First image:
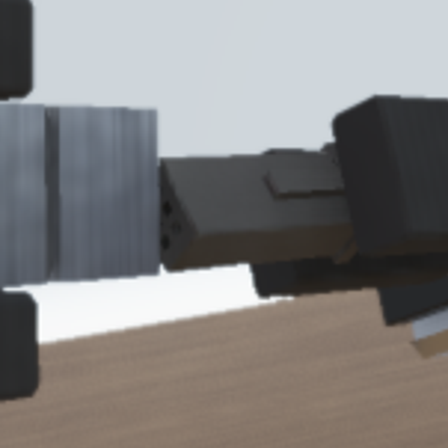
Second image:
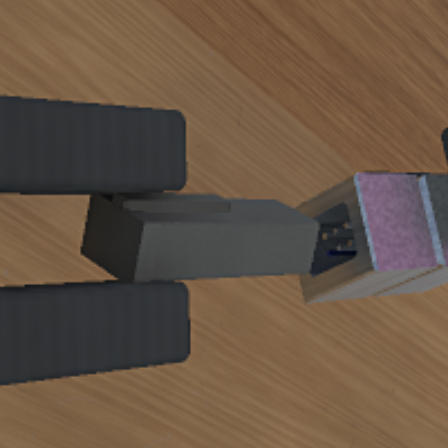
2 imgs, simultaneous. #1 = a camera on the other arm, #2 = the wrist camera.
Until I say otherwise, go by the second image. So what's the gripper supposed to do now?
Roll the grasped object 36 degrees counterclockwise, as seen from its back end. Shift the grasped object 0.7 mm down in the image and 2.8 mm closer to the camera. Then slide it straight in.
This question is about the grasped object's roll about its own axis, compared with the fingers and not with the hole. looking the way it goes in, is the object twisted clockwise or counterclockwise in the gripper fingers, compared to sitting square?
clockwise
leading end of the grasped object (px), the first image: (161, 215)
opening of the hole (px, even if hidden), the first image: (122, 193)
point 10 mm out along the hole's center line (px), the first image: (204, 191)
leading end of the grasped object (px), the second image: (292, 236)
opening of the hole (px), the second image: (328, 240)
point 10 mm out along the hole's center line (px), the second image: (262, 242)
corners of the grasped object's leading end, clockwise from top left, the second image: (275, 198), (322, 222), (310, 275), (264, 249)
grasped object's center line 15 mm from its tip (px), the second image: (189, 237)
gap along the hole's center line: 3.6 mm
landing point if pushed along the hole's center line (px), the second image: (315, 235)
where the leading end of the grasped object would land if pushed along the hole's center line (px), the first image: (130, 217)
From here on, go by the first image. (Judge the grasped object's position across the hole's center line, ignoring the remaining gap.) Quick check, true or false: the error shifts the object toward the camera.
True
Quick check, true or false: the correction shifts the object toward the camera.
False
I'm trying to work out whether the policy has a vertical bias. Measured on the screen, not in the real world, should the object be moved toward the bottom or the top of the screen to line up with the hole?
Top
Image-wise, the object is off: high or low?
Low
